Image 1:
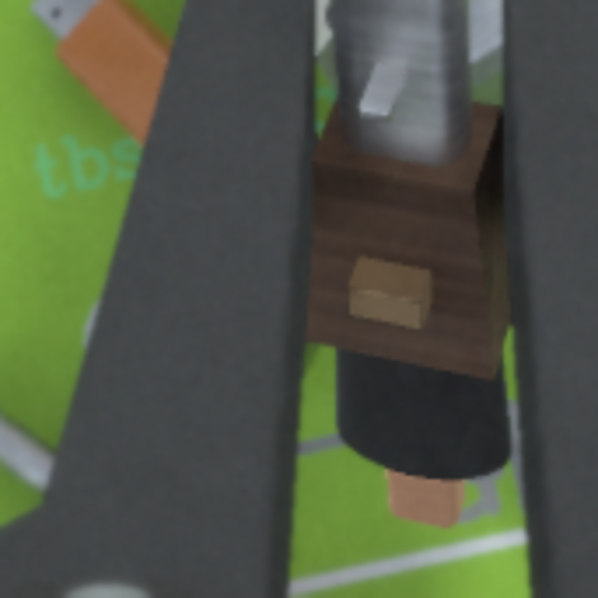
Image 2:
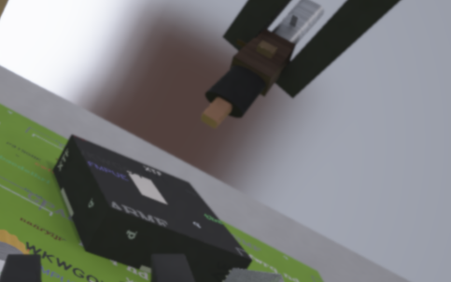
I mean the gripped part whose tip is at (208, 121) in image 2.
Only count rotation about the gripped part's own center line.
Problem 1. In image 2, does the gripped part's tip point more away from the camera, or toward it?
Toward
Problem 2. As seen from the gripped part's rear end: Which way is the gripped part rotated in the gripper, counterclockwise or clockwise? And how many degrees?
Clockwise, 15°
